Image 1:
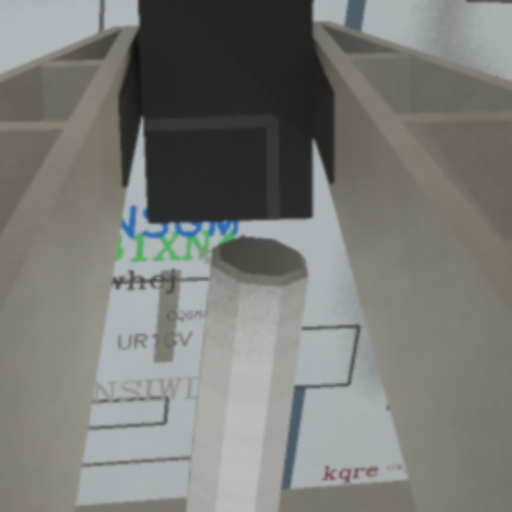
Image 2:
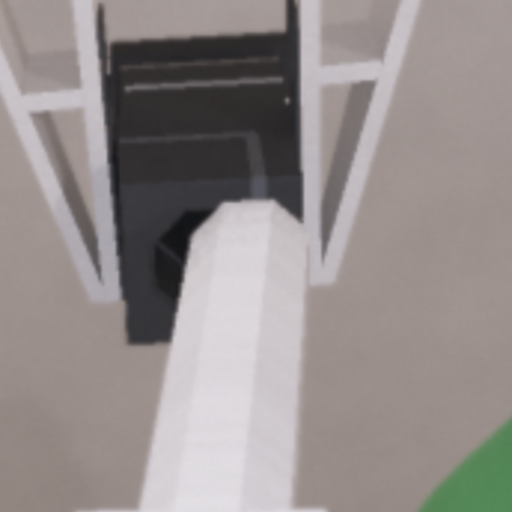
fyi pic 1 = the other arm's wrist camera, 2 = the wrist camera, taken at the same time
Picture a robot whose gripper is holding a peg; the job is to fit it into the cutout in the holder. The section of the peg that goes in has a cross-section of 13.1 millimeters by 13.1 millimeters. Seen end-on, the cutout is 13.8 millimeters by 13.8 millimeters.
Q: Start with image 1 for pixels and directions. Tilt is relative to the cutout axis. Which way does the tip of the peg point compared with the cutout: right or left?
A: Right
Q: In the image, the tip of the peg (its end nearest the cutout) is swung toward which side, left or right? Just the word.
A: right
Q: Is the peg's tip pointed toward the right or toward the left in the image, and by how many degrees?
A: Toward the right, 7°
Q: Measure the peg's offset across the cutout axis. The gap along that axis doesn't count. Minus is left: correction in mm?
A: -4.7 mm
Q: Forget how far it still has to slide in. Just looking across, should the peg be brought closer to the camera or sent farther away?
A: farther away
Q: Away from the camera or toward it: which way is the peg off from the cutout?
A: toward
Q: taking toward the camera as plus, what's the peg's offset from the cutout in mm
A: +5.0 mm
